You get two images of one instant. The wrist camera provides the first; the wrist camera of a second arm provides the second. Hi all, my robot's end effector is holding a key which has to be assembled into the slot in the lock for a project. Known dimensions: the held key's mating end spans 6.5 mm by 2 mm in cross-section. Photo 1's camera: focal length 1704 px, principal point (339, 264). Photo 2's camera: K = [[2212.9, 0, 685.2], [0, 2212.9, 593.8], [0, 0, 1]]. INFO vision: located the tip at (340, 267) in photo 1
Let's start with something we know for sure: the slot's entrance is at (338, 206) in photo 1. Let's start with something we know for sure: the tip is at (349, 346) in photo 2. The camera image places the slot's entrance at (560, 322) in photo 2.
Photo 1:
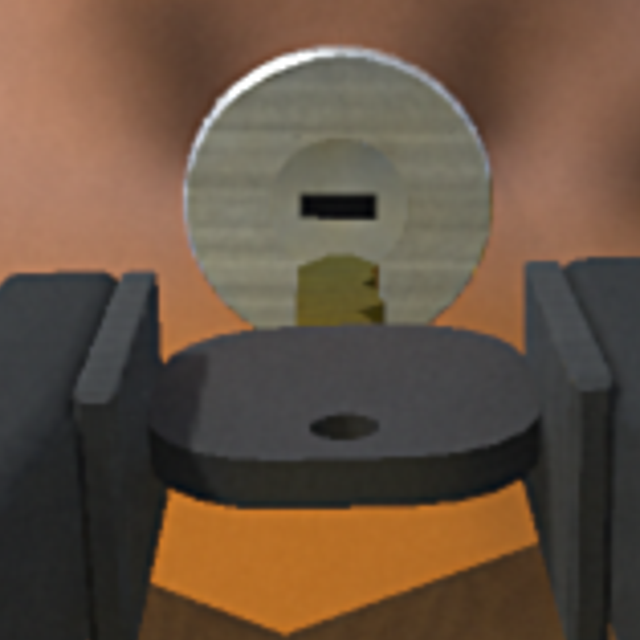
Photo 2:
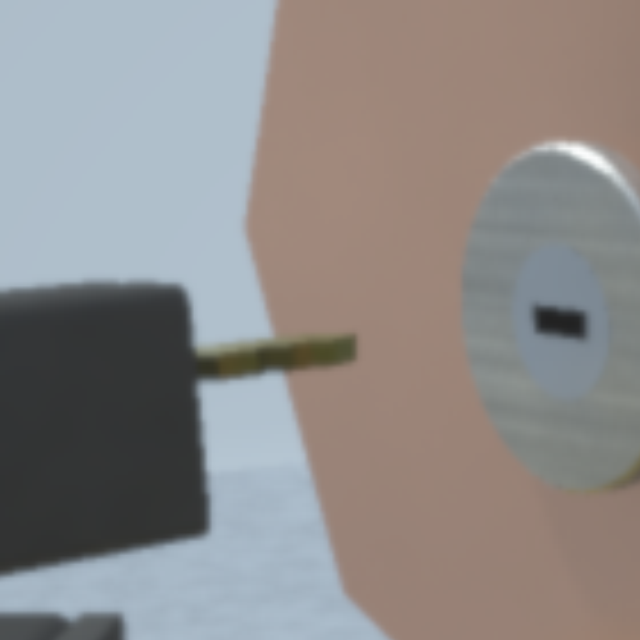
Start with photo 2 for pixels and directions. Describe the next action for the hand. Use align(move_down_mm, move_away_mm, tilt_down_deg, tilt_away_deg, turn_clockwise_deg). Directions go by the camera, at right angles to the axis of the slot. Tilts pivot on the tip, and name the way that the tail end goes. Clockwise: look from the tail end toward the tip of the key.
align(0.1, 0.0, 0, 0, 2)
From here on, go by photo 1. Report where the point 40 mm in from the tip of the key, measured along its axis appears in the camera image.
(345, 468)
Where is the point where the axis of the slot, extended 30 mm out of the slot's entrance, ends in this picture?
(341, 308)
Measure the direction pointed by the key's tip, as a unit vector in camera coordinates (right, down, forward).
[-0.01, -0.28, 0.96]
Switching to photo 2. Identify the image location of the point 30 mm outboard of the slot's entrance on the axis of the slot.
(229, 363)
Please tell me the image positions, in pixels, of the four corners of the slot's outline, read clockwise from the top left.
(533, 304), (586, 310), (587, 340), (534, 333)
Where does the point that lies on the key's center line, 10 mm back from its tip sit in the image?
(230, 361)
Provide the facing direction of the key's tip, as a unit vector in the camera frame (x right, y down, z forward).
[0.75, -0.18, 0.63]
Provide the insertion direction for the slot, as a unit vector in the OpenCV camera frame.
[0.75, -0.18, 0.63]
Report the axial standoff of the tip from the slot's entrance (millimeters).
19.9 mm
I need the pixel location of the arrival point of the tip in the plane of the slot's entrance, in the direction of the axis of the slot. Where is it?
(560, 320)
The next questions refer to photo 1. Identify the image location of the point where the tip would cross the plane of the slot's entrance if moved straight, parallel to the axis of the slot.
(338, 204)
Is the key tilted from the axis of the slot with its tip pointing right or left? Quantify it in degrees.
0°
